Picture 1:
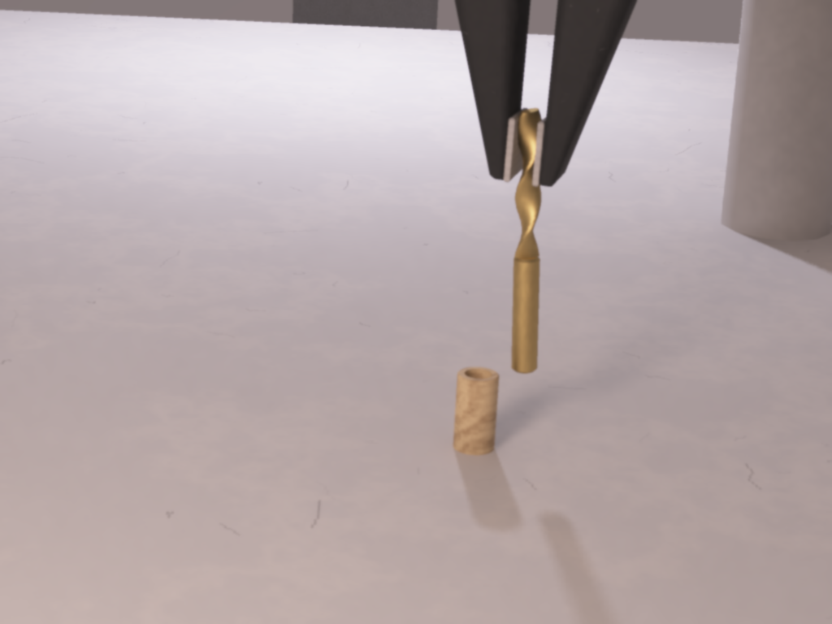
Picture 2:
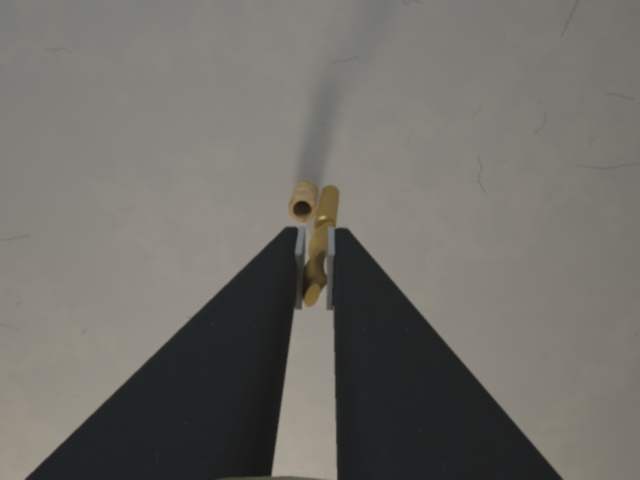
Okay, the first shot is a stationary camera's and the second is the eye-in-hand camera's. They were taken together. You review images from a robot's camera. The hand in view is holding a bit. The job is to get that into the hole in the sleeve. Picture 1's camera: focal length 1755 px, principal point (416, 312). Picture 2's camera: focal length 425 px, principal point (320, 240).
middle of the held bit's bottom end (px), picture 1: (524, 369)
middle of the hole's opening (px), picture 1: (478, 373)
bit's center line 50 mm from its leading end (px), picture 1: (527, 215)
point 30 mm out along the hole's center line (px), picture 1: (484, 281)
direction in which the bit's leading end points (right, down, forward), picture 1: [0.00, 0.94, 0.33]
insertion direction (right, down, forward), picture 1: [-0.05, 0.94, 0.33]
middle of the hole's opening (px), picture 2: (302, 209)
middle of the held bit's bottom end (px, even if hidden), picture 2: (330, 193)
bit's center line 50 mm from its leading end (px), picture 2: (321, 242)
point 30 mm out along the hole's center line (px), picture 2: (296, 236)
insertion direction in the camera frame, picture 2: [0.04, -0.42, 0.91]
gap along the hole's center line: 0.3 mm
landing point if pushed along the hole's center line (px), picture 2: (330, 192)
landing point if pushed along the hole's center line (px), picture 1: (524, 370)
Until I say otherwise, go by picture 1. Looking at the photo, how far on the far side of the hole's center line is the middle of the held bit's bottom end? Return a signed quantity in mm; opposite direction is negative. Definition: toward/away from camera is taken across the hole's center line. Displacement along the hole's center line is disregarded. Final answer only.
5.4
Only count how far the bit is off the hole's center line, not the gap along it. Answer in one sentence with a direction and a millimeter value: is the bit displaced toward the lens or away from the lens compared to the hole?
It is displaced 5.4 mm away from the lens.
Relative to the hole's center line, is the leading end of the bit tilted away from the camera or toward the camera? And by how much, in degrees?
away, 1 degree
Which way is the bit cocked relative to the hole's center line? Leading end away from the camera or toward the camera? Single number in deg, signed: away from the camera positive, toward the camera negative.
1
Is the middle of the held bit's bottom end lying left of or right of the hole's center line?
right
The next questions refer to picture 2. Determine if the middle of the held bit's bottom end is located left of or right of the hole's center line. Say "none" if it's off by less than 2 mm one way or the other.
right
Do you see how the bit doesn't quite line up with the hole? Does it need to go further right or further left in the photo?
It needs to go further left.
